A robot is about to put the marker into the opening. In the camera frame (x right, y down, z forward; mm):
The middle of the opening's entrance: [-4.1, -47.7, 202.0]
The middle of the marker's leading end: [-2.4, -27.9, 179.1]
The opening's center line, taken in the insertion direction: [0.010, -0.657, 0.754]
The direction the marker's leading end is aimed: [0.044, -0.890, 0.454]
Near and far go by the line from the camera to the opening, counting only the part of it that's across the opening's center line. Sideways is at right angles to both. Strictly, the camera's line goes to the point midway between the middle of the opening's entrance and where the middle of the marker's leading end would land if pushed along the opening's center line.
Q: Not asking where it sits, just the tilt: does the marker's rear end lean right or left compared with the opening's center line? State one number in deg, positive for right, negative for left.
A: -1
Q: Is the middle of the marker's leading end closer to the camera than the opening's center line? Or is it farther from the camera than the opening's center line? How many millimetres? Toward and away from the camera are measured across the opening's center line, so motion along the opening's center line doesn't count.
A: 0.3 mm closer
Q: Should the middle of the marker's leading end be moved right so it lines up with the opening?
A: no
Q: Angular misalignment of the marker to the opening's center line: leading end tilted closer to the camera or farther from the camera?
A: closer
